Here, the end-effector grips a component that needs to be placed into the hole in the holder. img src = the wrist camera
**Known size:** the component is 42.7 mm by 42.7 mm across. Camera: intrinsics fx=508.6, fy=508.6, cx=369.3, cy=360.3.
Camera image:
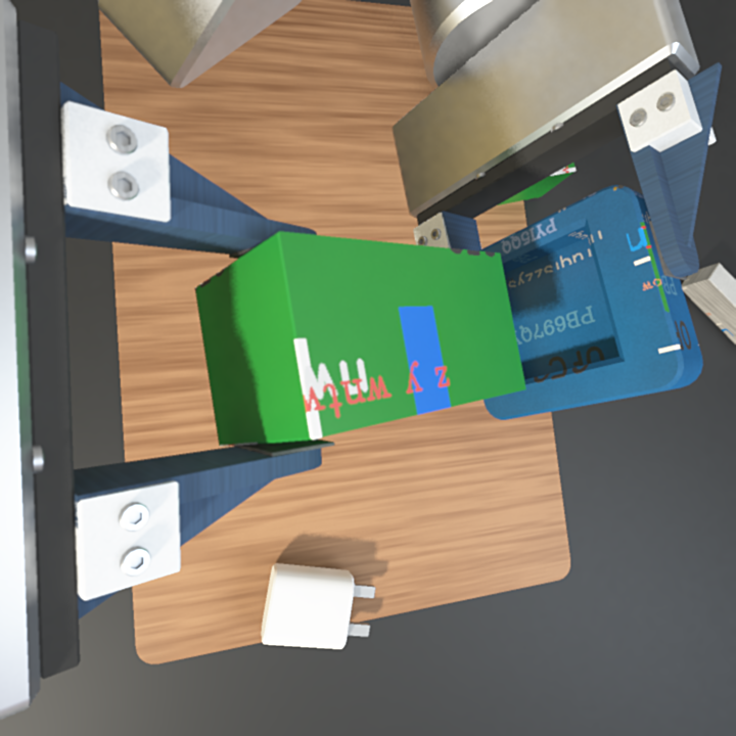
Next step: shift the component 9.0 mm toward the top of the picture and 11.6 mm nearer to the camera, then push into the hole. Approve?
No. Tilt the component's tail end 3° toward the top of the picture, pivoting on its leading end. Roll it 5° anticlockwise, as seen from its tail end. Then make that move, and slide it straight in.
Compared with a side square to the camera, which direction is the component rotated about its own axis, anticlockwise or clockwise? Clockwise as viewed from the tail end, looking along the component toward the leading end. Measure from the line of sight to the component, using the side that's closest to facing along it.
anticlockwise
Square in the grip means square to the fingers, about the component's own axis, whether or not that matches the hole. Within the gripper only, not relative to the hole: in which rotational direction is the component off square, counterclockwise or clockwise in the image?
Counterclockwise
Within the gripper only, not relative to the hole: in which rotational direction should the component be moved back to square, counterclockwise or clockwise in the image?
Clockwise
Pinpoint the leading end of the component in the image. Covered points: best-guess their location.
[459, 334]
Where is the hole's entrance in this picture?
[538, 310]
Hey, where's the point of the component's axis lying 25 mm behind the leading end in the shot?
[408, 338]
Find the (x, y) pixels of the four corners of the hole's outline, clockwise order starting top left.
[474, 274], [582, 225], [617, 356], [500, 385]
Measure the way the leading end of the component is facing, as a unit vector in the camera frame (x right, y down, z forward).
[0.74, -0.09, 0.67]
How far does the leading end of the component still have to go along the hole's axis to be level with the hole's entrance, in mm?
29.6 mm
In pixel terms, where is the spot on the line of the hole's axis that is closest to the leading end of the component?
[489, 308]
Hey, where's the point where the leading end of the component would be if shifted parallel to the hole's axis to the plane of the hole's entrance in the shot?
[508, 334]
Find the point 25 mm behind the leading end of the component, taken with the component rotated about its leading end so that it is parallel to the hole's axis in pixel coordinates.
[407, 334]
